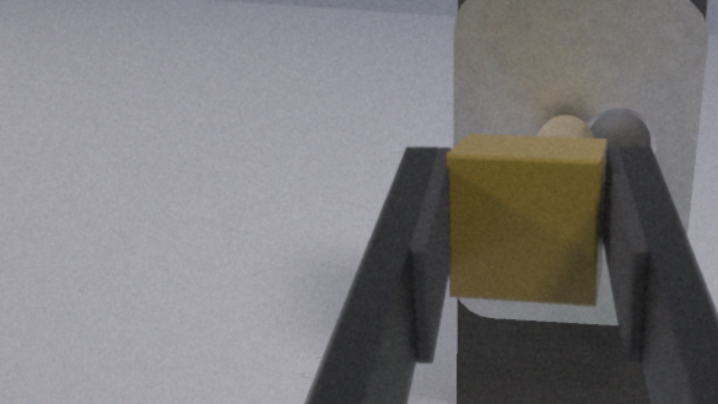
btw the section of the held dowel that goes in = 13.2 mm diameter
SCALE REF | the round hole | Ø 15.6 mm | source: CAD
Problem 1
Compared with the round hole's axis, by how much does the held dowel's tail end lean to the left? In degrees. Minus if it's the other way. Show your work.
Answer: Tip at [566, 141]
50 mm back along its center line: [537, 200]
If it were straight, that would be at [560, 220]
The difference has a component of 22.1 px to the left
At about 5.61 px/mm, that's 22.1 / 5.61 = 3.9 mm
Its tail end leans asin(3.9 / 50) = 4° that way, so its tip points to the right
Final answer: 4
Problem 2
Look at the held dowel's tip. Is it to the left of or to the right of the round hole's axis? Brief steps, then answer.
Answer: Tip at [566, 141], round hole at [618, 144]
Gap along the axis ≈ 4.0 mm
Pushed straight in, it lands at [566, 136]
Its miss has a component of 51.4 px to the left
Scale that way ≈ 4.2 px/mm
Offset = 51.4 / 4.2 = 12.2 mm
Final answer: Left
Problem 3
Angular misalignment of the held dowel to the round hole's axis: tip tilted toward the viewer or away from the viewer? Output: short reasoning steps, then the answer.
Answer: Tip at [566, 141]
50 mm back along its center line: [537, 200]
If it were straight, that would be at [560, 220]
The difference has a component of 20.5 px toward the viewer
At about 5.25 px/mm, that's 20.5 / 5.25 = 3.9 mm
Its tail end leans asin(3.9 / 50) = 4° that way, so its tip points away from the viewer
Final answer: Away
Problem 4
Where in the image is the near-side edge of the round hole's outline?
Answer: [617, 112]
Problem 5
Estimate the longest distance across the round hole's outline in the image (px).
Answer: 66
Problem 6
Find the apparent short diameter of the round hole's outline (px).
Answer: 62
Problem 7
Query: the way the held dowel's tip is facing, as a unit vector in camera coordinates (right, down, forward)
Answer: [0.15, -0.27, 0.95]
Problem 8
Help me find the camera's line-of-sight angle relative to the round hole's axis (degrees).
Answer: 17
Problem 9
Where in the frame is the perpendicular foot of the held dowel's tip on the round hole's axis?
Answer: [619, 149]
